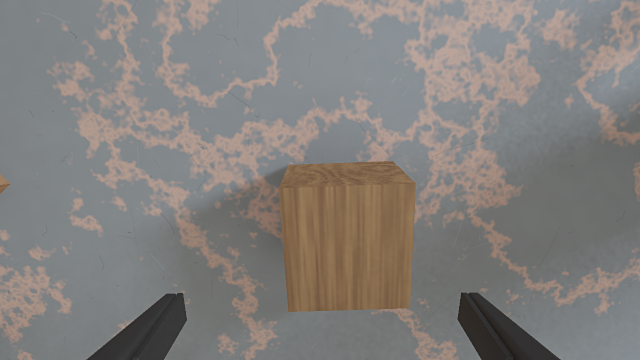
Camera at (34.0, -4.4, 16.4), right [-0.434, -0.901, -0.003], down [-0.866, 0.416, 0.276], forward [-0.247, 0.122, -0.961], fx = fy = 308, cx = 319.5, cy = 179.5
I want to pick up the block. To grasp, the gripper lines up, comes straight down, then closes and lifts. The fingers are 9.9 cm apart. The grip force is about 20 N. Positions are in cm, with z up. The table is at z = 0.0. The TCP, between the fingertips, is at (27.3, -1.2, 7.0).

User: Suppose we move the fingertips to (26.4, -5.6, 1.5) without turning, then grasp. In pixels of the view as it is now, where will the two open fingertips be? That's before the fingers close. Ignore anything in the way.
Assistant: (309, 218) and (498, 218)

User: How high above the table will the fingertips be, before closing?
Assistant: 1.5 cm

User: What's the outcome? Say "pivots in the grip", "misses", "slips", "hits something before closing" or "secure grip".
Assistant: hits something before closing

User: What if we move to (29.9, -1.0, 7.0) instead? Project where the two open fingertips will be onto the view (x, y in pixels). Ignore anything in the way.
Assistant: (138, 249) and (427, 248)

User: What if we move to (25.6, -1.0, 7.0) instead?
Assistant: (205, 341) and (468, 340)

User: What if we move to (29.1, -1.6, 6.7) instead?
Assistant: (170, 259) and (449, 258)
